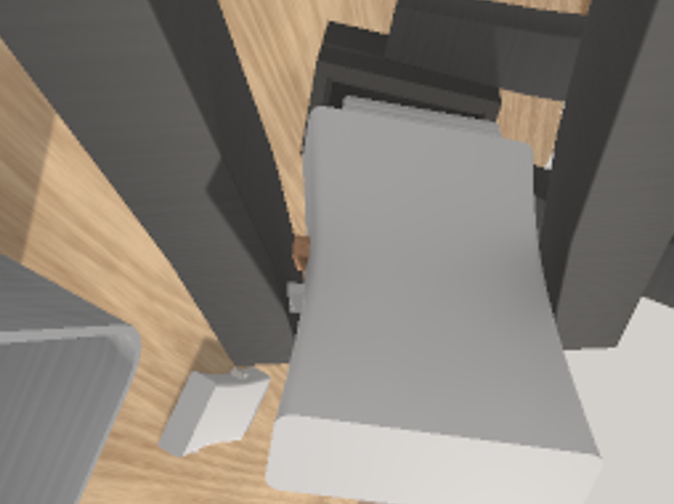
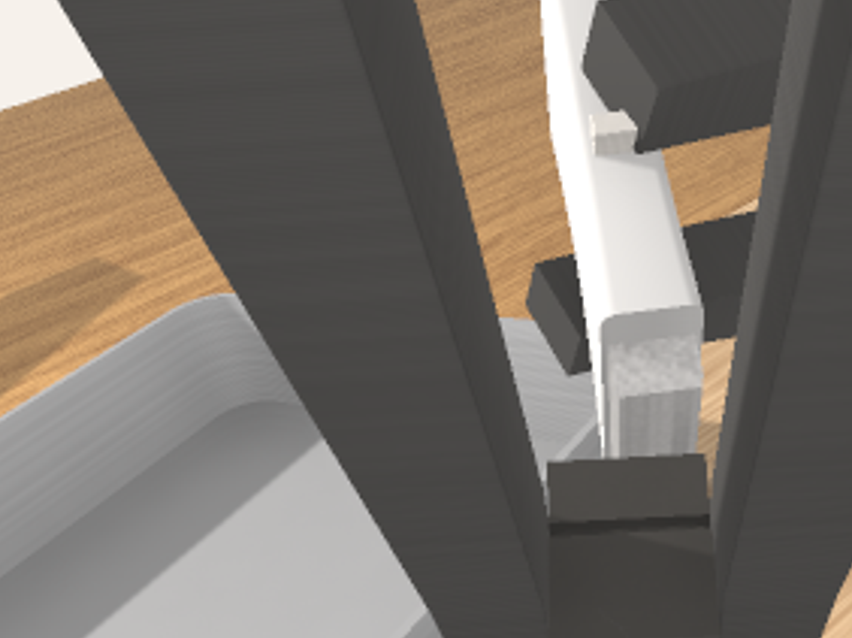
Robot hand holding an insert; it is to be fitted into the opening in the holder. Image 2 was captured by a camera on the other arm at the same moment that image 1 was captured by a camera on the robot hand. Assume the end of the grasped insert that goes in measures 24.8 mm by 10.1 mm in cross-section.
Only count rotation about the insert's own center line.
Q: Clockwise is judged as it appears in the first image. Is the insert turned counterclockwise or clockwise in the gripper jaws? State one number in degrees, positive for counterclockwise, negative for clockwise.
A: -15
